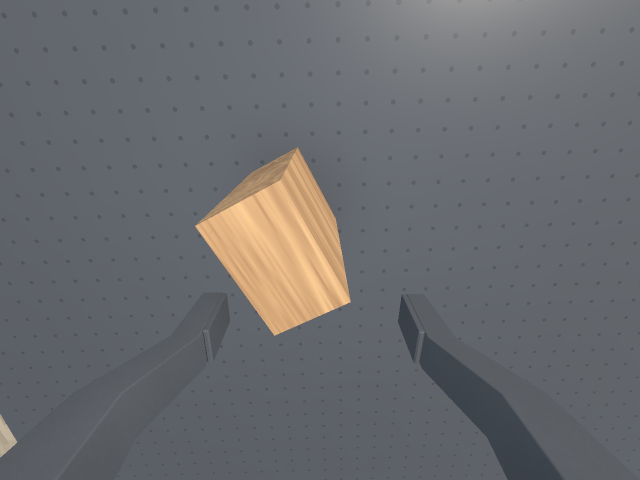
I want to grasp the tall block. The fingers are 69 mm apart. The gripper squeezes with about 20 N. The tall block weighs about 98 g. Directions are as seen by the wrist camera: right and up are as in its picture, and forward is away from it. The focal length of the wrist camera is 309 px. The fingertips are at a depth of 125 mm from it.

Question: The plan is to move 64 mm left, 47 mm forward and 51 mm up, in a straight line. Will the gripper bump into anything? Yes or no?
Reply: Yes

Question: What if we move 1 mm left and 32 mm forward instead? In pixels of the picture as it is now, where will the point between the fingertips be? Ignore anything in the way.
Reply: [313, 293]

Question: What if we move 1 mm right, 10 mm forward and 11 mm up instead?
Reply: [316, 276]
